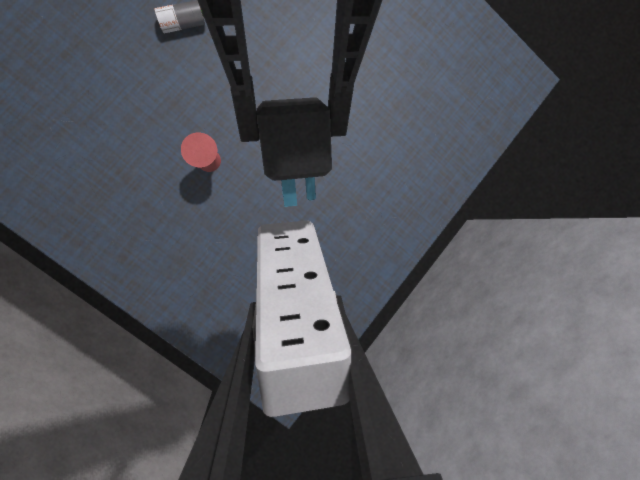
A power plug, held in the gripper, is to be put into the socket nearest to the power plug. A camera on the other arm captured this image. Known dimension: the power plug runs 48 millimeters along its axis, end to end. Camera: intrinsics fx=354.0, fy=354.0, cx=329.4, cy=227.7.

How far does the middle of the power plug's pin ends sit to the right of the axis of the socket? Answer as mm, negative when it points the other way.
5.7
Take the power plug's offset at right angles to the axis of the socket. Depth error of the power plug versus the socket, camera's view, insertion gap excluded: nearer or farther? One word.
farther
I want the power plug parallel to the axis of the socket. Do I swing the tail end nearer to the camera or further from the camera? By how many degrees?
0 deg
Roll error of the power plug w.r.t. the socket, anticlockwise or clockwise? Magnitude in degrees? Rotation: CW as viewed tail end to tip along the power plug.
0 deg
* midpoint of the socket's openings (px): [291, 241]
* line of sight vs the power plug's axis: 68 deg
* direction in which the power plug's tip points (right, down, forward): [0.04, 0.89, 0.46]
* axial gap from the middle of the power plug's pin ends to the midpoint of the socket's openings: 21.4 mm
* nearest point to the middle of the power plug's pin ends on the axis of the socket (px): [288, 204]
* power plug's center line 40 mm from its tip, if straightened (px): [294, 119]
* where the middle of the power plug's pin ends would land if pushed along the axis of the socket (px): [302, 237]
